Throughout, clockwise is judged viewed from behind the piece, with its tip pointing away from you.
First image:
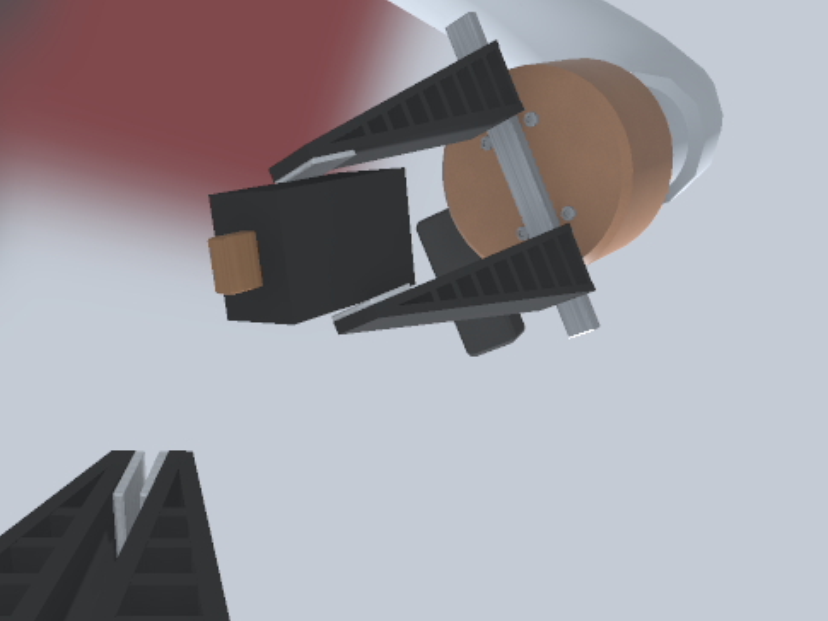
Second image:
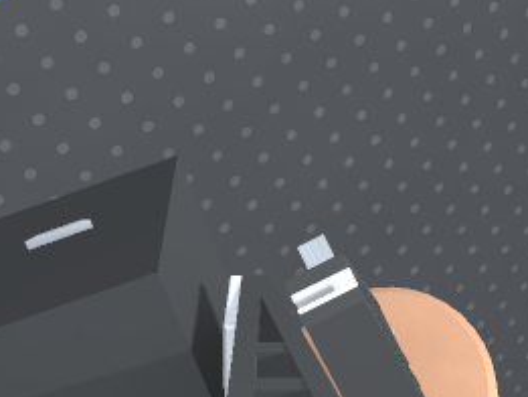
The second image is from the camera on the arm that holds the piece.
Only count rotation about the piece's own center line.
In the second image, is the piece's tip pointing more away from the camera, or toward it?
away
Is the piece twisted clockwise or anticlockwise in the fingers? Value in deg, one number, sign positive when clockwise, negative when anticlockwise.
-20
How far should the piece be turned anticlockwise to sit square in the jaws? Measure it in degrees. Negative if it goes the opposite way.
-20
